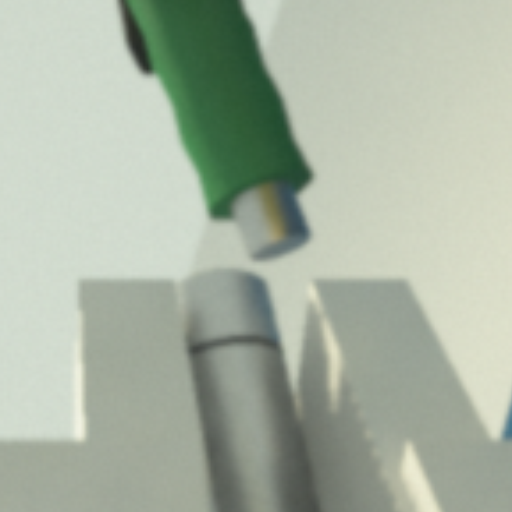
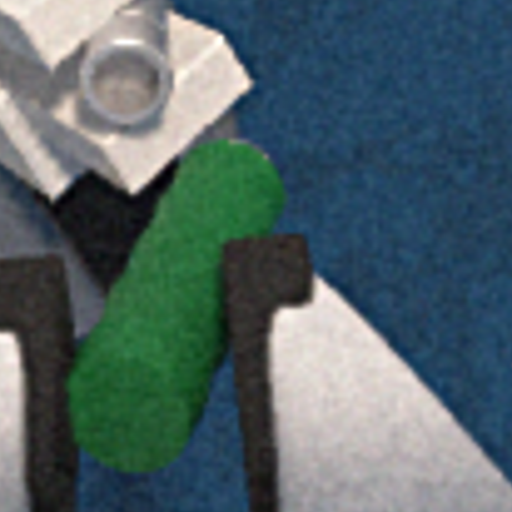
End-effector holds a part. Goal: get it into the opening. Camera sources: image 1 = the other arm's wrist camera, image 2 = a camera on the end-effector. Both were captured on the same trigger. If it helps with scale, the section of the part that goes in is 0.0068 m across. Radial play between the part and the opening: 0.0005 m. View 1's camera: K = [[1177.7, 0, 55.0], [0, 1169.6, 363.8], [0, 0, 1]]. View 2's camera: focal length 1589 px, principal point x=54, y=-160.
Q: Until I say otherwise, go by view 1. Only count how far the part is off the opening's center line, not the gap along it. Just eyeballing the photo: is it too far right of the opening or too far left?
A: It's too far right.
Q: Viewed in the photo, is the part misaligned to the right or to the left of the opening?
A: Right
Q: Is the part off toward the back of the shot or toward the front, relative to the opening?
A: Toward the back
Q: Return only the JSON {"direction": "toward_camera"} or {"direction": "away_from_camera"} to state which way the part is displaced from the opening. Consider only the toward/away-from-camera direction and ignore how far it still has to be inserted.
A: {"direction": "away_from_camera"}
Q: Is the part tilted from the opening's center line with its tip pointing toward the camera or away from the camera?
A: away
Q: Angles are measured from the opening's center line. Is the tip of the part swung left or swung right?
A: It's swung right.
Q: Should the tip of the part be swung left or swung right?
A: It should be swung left.
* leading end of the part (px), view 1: x=281, y=248
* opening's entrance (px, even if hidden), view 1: x=210, y=296
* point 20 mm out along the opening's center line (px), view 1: x=176, y=126
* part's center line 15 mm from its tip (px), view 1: x=232, y=121
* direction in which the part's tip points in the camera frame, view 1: [0.30, 0.93, -0.23]
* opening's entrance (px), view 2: x=126, y=83
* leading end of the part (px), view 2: x=241, y=166
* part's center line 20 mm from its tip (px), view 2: x=198, y=257
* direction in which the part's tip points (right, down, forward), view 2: [0.31, -0.25, 0.92]
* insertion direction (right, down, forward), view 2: [0.03, -0.33, 0.94]
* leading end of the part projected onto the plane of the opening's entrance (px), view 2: x=234, y=121
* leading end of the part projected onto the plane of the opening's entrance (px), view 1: x=300, y=329
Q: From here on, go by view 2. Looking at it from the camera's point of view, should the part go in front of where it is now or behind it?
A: front
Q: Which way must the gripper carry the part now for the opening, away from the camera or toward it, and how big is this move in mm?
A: Toward the camera, 5.9 mm.
